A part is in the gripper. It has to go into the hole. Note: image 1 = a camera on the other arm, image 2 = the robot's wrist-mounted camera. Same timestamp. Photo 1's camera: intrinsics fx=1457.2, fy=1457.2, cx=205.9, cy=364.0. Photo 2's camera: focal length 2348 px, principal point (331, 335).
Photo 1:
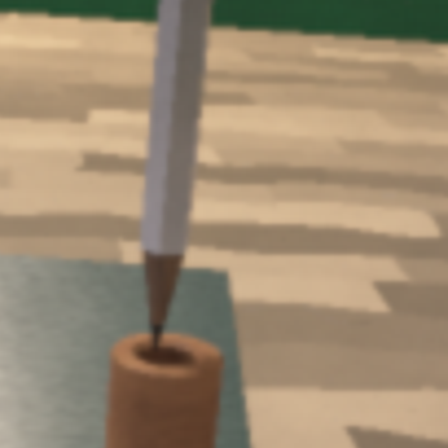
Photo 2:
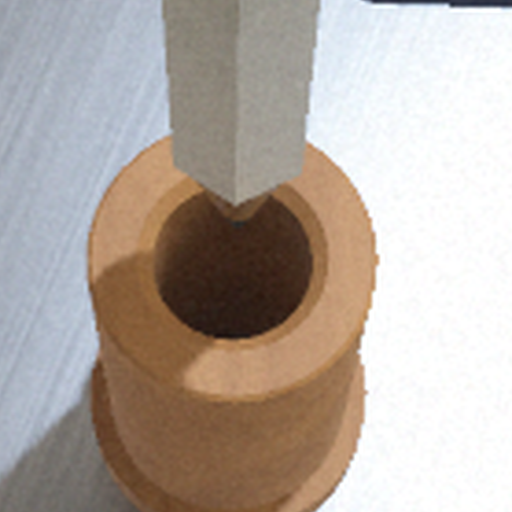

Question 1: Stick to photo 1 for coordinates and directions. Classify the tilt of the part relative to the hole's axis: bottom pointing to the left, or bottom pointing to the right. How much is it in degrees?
left, 1°
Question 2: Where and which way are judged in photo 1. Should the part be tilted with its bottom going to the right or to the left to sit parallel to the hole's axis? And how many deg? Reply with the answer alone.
right, 1°
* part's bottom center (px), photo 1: (155, 347)
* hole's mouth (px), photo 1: (167, 352)
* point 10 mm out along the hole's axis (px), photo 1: (171, 304)
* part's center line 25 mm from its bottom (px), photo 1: (166, 221)
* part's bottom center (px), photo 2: (237, 221)
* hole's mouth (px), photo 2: (232, 258)
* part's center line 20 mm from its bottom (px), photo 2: (239, 134)
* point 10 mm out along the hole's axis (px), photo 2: (233, 218)
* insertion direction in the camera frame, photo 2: [-0.05, 0.25, 0.97]
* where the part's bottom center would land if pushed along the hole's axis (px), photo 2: (237, 226)
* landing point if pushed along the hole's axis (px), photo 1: (154, 353)
